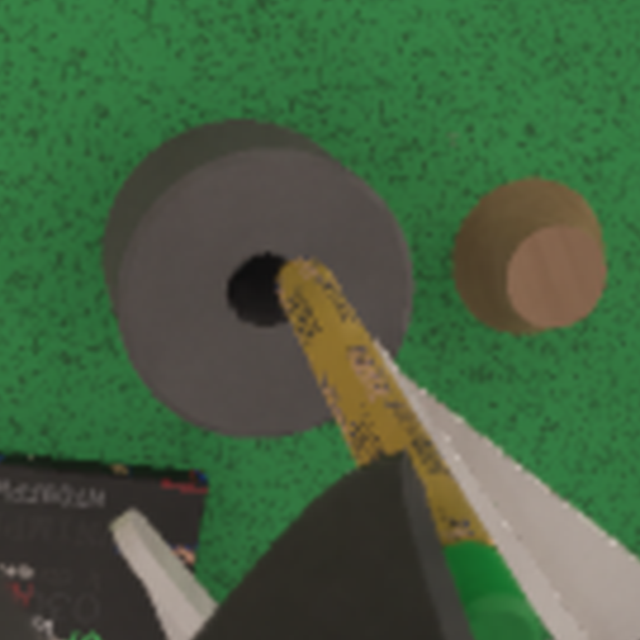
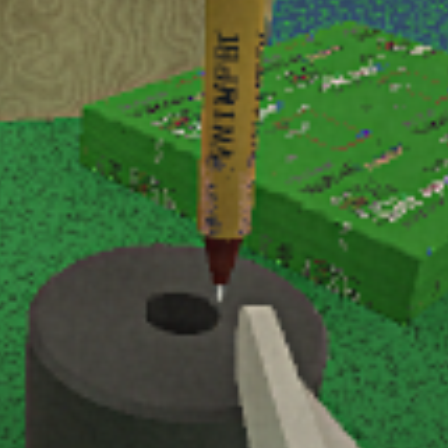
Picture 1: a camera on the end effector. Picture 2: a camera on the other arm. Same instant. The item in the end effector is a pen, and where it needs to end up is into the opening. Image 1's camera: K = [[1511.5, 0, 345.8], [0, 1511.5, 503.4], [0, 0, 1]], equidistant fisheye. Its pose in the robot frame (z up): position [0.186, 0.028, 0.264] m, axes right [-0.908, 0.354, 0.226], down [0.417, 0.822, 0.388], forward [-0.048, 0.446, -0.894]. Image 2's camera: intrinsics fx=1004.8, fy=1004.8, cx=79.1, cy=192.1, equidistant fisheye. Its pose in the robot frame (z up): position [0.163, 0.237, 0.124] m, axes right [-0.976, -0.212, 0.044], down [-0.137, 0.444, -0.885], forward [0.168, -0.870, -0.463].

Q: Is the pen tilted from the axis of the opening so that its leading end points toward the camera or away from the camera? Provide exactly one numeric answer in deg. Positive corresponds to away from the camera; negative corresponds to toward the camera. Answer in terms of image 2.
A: -0.7

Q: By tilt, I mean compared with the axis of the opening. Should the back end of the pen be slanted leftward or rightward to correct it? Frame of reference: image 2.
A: It should be slanted rightward.

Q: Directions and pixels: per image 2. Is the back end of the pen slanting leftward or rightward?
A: It slants leftward.

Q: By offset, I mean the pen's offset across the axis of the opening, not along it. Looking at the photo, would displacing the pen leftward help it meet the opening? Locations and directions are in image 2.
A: Yes

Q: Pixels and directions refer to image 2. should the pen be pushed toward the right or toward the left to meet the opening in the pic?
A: toward the left

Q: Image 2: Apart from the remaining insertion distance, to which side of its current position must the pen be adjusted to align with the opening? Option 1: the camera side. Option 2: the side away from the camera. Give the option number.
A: 1

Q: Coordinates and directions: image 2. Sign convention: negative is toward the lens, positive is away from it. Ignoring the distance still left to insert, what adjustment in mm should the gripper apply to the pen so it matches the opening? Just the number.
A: -2.9

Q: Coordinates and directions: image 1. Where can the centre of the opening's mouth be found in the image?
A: (266, 291)

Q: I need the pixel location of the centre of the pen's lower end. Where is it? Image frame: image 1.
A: (292, 262)

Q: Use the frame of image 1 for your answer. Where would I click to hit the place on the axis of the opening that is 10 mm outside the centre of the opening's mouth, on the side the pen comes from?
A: (277, 308)

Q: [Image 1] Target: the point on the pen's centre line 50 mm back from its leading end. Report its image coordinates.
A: (345, 361)

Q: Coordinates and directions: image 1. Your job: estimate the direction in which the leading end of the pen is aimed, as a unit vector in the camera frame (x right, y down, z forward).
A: [-0.17, -0.40, 0.90]

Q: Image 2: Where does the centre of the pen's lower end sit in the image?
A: (218, 299)

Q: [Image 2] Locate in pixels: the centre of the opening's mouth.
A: (181, 311)

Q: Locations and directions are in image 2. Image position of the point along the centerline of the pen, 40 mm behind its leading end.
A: (232, 65)

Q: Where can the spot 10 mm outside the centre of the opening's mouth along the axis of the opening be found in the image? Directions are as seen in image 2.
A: (187, 258)

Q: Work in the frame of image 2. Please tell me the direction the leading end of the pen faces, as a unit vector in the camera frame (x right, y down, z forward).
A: [0.01, 0.90, 0.44]

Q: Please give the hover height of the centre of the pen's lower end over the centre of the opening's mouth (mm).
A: 1.4 mm

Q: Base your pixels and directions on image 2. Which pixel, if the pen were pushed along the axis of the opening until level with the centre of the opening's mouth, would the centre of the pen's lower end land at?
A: (217, 306)

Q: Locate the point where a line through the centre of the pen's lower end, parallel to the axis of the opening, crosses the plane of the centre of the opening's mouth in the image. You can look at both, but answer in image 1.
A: (290, 260)
